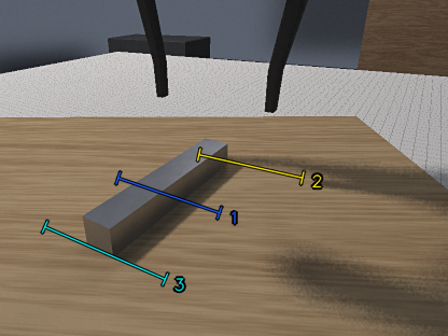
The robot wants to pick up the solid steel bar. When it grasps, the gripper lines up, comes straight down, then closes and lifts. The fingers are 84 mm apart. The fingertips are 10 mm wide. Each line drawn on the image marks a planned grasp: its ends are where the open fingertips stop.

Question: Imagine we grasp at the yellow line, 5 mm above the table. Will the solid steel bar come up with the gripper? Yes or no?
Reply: No
